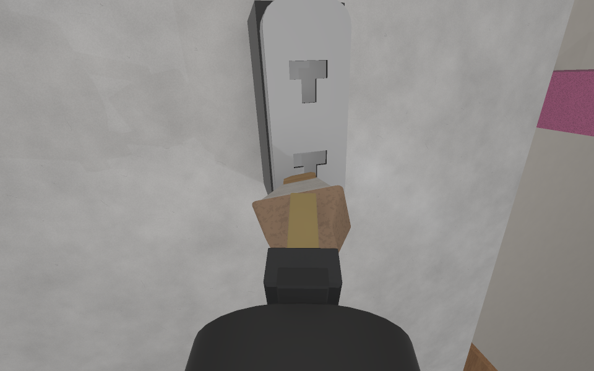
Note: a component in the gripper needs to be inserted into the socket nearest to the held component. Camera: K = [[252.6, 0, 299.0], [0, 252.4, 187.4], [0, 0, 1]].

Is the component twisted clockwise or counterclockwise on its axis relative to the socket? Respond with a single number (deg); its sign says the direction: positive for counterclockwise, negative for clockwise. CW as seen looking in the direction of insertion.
14.5
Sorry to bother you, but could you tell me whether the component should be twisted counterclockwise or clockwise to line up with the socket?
Clockwise
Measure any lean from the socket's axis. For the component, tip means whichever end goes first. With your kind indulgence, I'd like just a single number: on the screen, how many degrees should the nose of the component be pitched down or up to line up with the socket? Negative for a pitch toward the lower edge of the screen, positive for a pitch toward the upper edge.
-15.2°
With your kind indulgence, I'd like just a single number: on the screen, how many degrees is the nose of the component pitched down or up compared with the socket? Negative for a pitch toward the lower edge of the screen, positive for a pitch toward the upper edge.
+15.2°
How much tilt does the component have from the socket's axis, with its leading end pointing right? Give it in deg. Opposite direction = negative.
15.0
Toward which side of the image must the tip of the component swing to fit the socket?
Left
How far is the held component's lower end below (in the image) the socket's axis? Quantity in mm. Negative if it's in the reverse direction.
7.5
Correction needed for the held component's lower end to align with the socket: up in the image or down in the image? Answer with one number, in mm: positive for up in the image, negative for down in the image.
7.5
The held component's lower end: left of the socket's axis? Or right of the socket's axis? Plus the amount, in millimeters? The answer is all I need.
left, 6.2 mm
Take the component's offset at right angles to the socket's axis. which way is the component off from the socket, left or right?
left
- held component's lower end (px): (303,181)
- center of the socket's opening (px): (310,168)
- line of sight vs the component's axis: 37.2 degrees
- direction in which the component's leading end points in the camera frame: [0.01, -0.62, 0.78]
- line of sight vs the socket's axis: 25.5 degrees
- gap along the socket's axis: 3.8 mm
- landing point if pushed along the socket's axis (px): (301,179)
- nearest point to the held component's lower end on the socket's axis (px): (312,170)
